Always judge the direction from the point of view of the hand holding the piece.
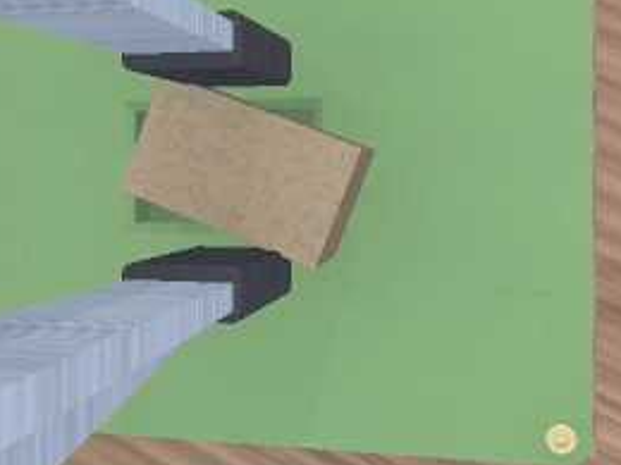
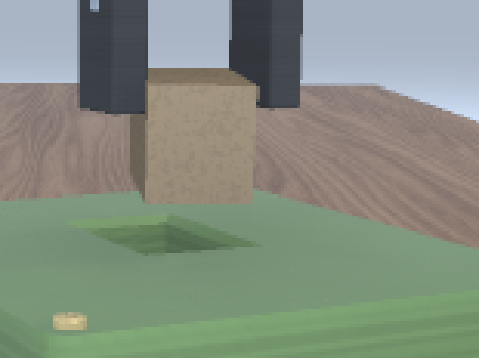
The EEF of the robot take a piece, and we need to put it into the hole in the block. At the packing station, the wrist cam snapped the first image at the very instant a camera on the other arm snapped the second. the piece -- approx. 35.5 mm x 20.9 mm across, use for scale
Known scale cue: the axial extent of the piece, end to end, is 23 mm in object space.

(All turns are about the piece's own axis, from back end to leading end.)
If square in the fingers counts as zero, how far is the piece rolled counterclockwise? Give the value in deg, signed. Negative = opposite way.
-21
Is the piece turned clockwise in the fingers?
Yes
